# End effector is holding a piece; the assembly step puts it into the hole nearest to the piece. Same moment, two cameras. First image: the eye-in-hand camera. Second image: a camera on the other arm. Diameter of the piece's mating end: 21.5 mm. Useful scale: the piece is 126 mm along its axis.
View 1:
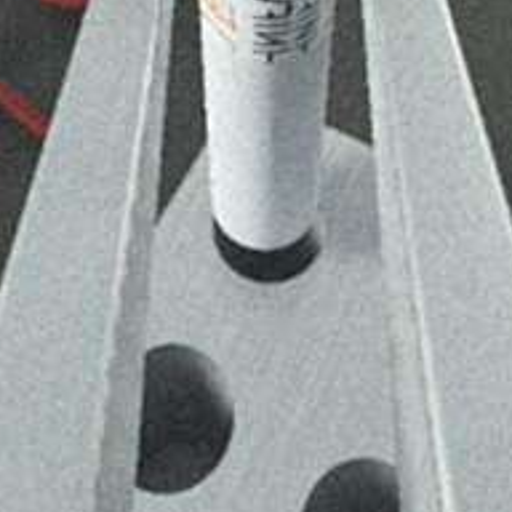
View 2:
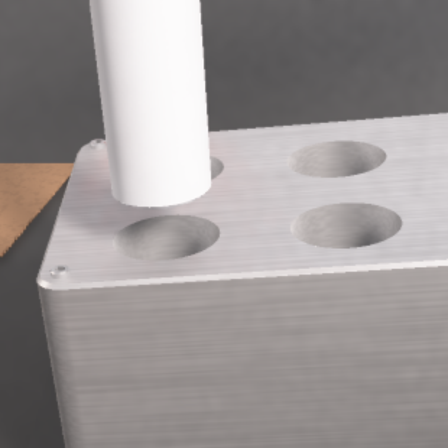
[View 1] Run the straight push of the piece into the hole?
Yes. It's lined up and straight, so push it straight in.
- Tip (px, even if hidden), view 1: (265, 197)
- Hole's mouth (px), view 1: (268, 225)
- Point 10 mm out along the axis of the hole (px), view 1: (268, 201)
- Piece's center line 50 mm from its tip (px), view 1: (266, 51)
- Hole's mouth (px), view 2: (166, 237)
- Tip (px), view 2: (161, 191)
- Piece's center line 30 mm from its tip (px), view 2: (148, 46)
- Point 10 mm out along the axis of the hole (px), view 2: (162, 193)
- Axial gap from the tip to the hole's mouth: 11 mm
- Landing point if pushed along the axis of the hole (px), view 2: (166, 238)
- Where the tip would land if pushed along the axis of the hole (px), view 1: (265, 223)
